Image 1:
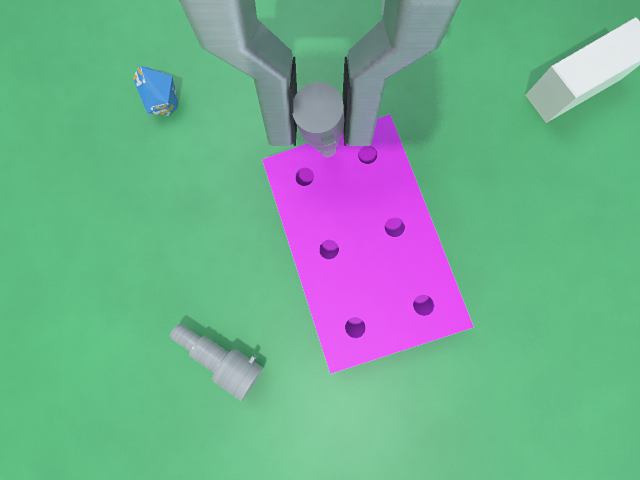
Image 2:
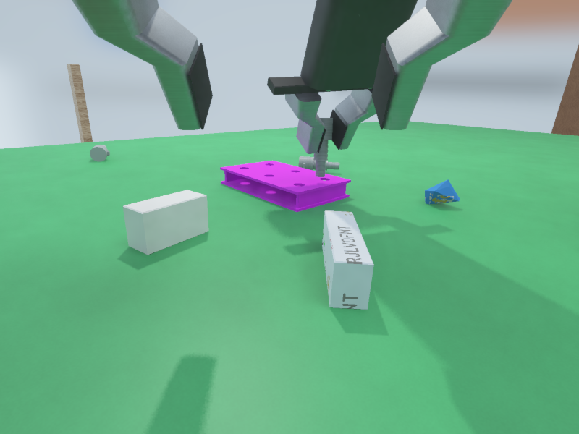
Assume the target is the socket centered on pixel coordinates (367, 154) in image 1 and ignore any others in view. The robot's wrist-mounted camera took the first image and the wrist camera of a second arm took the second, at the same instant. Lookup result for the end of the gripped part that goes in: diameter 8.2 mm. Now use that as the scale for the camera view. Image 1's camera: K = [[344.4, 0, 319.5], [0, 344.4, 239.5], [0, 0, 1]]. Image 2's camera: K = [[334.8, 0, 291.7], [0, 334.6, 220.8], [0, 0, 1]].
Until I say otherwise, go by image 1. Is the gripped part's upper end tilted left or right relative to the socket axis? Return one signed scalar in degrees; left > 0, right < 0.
+0.7

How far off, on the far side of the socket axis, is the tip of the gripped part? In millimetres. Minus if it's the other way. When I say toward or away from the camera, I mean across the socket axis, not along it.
+1.3

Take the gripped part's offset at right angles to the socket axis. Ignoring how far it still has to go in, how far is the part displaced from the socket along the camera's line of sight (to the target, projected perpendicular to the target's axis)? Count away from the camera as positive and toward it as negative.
+1.3 mm

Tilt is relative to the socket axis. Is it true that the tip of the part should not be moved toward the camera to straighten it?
No

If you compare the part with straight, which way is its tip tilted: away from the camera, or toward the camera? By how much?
Away from the camera, 5.7 degrees

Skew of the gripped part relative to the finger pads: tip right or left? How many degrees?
5.7 degrees right
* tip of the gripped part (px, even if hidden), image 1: (328, 149)
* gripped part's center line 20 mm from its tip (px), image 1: (324, 134)
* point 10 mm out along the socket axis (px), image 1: (368, 146)
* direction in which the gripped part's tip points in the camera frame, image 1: [0.10, 0.04, 0.99]
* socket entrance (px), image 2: (299, 184)
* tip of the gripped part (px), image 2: (320, 176)
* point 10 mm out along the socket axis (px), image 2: (299, 172)
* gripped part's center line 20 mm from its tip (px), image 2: (320, 152)
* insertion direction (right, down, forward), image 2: [-0.04, 0.93, 0.36]
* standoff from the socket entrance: 5.9 mm
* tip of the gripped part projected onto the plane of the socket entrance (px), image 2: (319, 183)
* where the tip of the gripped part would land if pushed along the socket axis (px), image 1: (328, 153)

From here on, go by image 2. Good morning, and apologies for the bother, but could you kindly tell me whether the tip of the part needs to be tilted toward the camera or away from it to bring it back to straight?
Away

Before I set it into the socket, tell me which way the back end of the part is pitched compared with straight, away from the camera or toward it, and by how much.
Away from the camera by 5.3°
